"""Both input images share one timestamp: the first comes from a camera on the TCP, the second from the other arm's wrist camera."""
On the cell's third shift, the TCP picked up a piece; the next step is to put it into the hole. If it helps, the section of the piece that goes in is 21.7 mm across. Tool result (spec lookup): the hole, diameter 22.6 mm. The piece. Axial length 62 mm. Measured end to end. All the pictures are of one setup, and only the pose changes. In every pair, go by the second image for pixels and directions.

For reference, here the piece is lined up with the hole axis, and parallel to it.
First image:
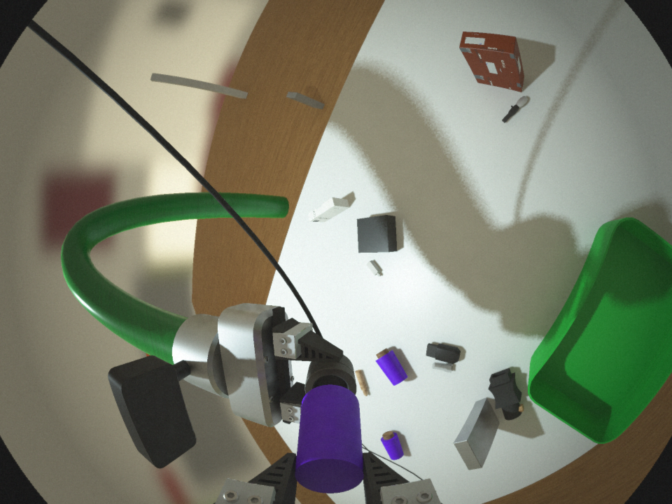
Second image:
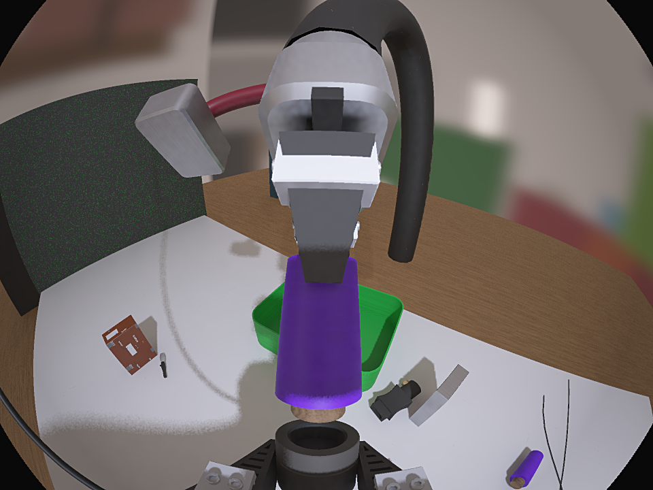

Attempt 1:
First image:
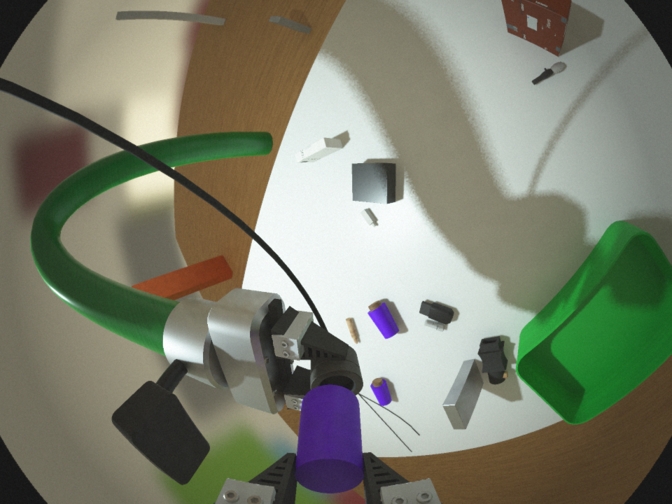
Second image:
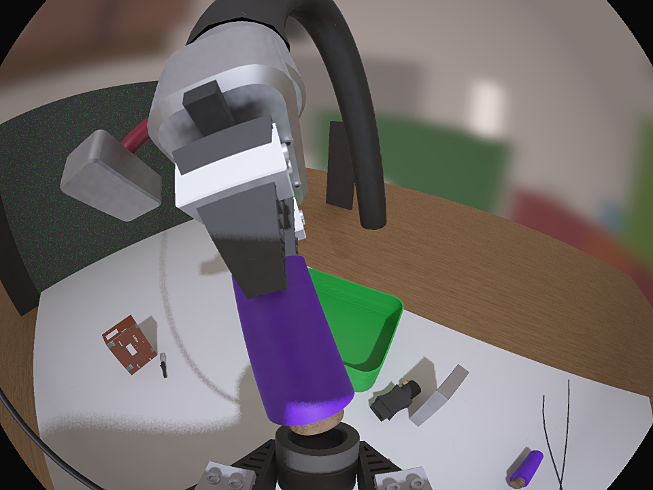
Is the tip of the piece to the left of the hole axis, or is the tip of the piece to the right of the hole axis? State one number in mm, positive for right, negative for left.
-0.1
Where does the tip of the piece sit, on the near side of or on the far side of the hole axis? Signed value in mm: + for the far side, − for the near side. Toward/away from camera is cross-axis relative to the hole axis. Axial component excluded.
-4.9
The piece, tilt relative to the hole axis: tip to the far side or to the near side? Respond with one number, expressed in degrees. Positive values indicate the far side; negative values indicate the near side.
3.5
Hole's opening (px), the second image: (317, 434)
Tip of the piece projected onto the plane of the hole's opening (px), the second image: (317, 440)
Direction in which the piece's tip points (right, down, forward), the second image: [0.29, 0.93, -0.21]

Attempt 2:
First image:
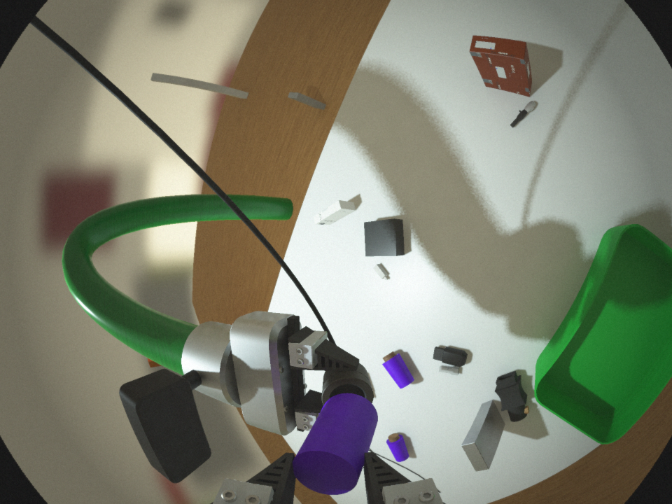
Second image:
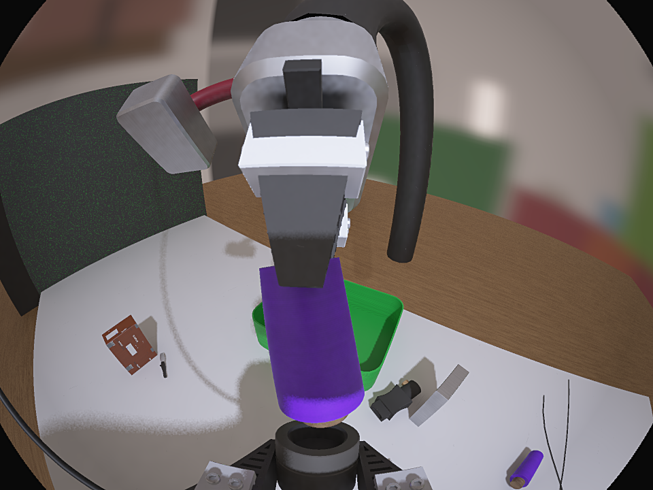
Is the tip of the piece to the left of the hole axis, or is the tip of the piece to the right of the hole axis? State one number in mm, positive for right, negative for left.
2.5
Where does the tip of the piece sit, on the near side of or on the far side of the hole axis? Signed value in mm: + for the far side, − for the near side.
2.0
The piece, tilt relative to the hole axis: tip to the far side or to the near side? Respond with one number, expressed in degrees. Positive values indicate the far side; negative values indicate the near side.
14.3
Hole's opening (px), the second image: (317, 434)
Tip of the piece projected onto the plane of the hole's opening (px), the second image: (323, 432)
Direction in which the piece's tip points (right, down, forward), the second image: [0.14, 0.99, -0.04]

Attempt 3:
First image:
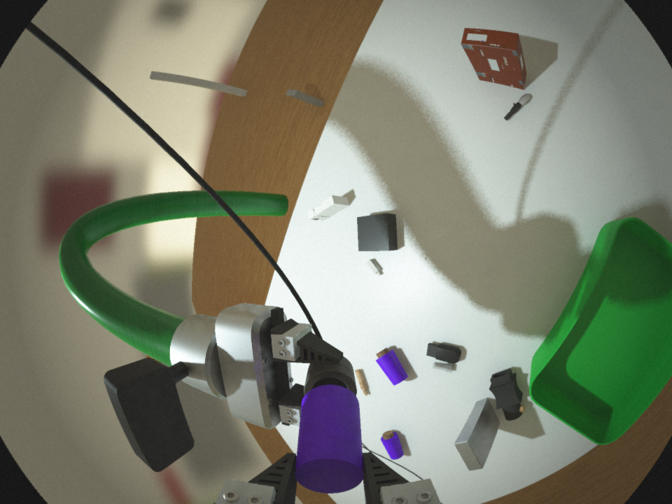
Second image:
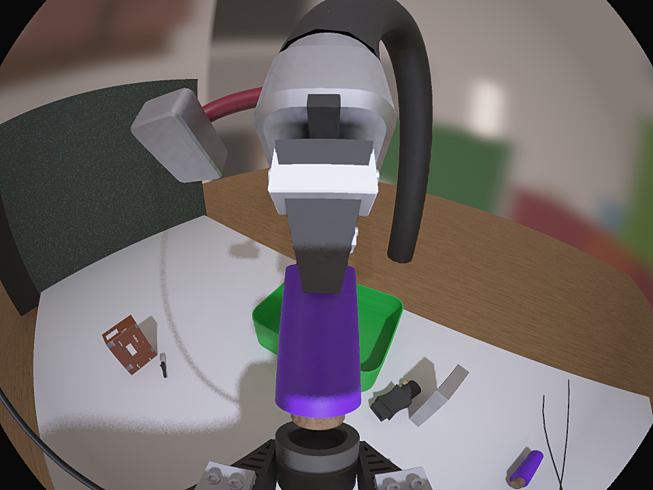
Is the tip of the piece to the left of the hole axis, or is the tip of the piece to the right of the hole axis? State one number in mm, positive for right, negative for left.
0.0
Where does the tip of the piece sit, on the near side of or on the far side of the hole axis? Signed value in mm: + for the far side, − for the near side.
0.2
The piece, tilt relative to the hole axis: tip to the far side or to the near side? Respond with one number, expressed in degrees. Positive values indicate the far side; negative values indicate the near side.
0.0
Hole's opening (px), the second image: (317, 434)
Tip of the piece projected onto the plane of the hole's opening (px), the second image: (317, 434)
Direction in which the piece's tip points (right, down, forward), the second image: [-0.02, 0.96, -0.29]
